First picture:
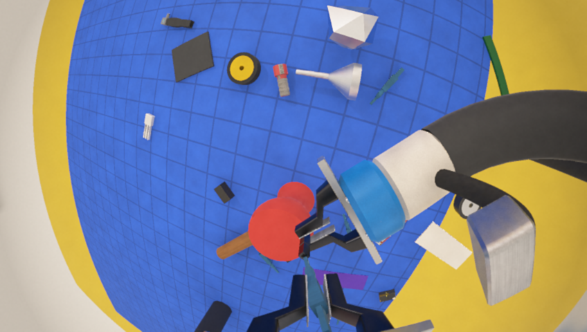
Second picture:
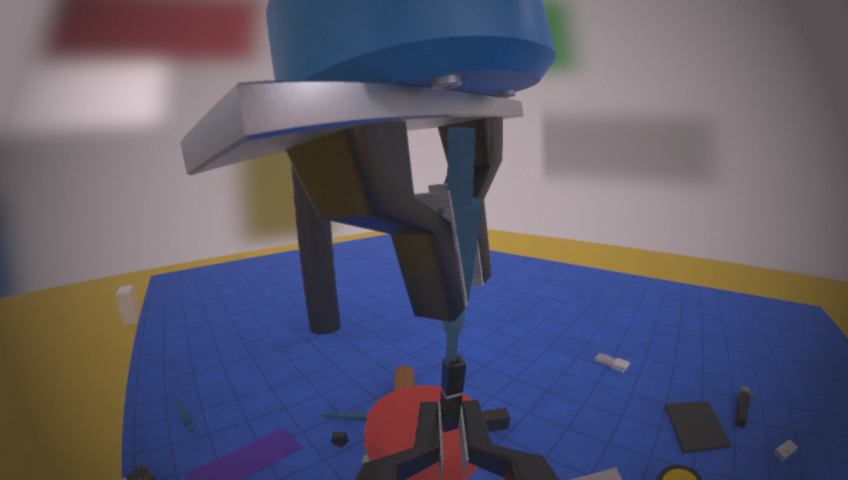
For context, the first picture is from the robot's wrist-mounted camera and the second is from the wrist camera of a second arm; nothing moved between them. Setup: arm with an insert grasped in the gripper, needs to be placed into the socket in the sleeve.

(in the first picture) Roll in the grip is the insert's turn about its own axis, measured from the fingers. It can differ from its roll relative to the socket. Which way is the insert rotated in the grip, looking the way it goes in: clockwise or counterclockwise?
counterclockwise
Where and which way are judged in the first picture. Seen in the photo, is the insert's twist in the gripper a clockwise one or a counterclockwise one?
It's a counterclockwise twist.
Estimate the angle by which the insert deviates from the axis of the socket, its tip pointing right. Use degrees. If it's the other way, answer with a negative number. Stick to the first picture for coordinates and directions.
-9
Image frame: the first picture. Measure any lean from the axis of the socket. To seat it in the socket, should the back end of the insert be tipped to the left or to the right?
left
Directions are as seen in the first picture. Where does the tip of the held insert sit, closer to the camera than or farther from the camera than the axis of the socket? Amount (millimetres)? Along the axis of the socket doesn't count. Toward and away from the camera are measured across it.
farther, 0.7 mm
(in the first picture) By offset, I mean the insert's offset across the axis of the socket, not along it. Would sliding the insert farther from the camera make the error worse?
Yes
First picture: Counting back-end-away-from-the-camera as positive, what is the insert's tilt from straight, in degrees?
-5 degrees
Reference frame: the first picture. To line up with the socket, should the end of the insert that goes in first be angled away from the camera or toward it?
toward
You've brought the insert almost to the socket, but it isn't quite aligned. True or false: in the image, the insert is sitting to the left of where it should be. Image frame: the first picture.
False
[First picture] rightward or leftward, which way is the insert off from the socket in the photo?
rightward
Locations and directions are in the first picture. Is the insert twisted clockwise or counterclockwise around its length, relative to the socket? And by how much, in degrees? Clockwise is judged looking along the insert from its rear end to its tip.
Hard to tell from this view: probably between 29 degrees clockwise and 2 degrees counterclockwise. A closer look or another angle would help.
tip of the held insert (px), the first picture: (305, 258)
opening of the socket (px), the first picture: (304, 256)
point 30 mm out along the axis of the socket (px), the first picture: (302, 282)
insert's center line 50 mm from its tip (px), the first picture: (318, 303)
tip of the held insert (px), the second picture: (450, 358)
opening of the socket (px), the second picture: (454, 361)
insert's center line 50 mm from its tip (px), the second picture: (458, 223)
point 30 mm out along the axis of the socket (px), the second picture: (460, 283)
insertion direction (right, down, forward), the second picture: [-0.01, 0.94, 0.34]
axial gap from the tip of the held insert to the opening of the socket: 2.0 mm
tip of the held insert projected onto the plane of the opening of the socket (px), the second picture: (450, 362)
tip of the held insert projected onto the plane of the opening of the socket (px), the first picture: (305, 257)
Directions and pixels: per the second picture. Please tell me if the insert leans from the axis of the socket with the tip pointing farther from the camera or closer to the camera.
farther
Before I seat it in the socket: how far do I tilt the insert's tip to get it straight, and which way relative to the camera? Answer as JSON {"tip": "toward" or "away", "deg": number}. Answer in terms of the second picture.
{"tip": "toward", "deg": 10}
